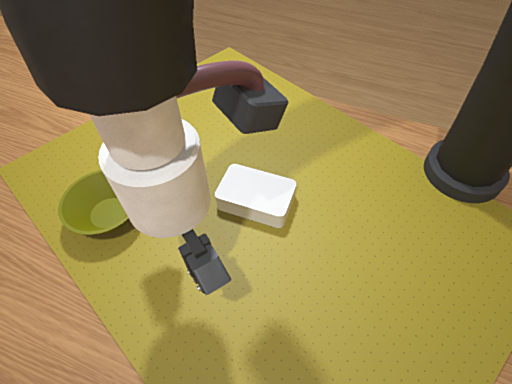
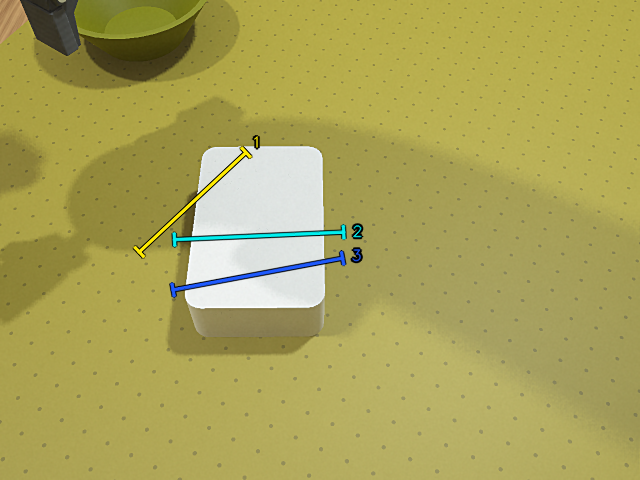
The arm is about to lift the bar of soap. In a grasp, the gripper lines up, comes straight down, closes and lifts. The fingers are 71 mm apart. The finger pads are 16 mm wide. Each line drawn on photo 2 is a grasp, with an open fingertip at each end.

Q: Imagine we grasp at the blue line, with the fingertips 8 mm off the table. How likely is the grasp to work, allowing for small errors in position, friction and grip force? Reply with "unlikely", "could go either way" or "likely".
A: likely
